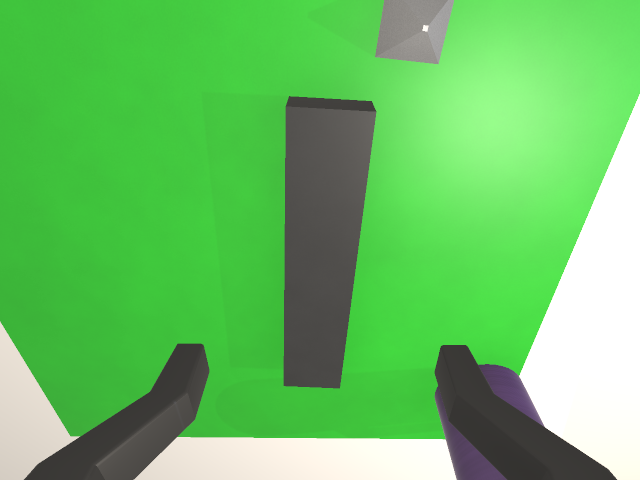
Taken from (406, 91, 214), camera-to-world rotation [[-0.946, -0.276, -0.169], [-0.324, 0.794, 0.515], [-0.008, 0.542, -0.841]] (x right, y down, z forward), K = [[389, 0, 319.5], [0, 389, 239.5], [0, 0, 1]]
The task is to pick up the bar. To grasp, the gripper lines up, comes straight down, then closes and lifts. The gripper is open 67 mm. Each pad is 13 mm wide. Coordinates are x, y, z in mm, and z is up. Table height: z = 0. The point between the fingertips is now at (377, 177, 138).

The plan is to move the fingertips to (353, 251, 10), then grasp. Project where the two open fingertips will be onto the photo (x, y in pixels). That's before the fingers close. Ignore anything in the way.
(270, 285) and (369, 286)

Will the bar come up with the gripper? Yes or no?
Yes

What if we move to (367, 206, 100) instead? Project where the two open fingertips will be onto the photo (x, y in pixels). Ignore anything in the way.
(242, 335) and (403, 336)

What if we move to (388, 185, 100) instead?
(198, 286) and (376, 287)

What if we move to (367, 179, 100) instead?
(257, 289) and (433, 290)

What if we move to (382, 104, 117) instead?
(259, 90) and (542, 90)
